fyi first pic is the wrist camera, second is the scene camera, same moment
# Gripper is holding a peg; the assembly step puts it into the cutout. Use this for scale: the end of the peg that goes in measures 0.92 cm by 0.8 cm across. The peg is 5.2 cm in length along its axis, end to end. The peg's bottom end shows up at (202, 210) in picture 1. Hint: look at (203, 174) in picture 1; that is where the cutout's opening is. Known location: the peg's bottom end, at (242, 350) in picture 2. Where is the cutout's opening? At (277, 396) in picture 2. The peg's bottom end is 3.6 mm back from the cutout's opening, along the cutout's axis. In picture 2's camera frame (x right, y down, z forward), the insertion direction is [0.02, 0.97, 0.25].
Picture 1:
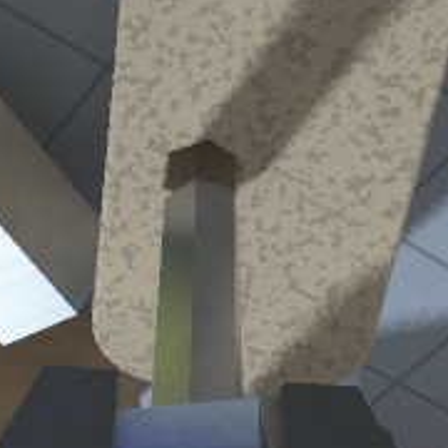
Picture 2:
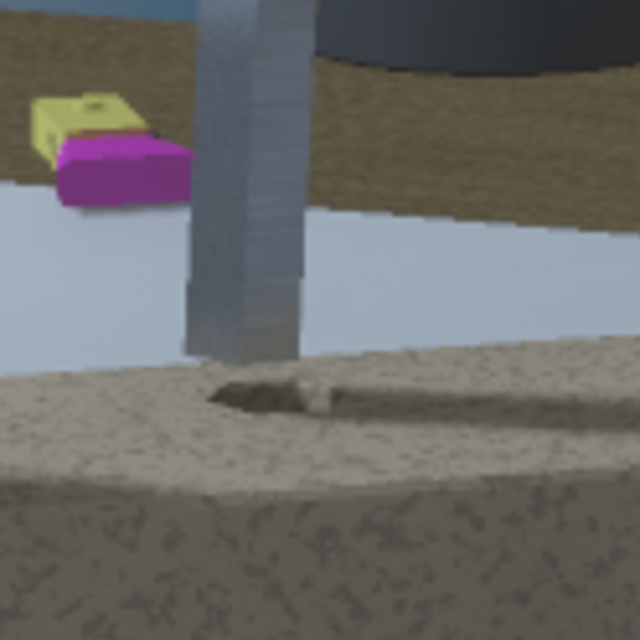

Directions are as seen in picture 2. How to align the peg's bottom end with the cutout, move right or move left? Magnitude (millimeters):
right, 2 mm
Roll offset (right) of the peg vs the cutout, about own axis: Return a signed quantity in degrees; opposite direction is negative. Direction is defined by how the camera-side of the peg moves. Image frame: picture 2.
15
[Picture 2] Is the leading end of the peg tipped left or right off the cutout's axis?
left
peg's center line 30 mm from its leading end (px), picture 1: (197, 399)
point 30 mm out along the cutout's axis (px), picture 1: (197, 365)
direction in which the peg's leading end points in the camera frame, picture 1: [0.06, -0.54, 0.84]
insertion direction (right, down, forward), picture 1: [0.06, -0.59, 0.81]
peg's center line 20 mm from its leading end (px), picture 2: (255, 69)
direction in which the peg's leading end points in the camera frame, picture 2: [-0.03, 0.97, 0.24]
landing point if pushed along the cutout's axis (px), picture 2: (242, 399)
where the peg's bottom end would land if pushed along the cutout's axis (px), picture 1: (203, 191)
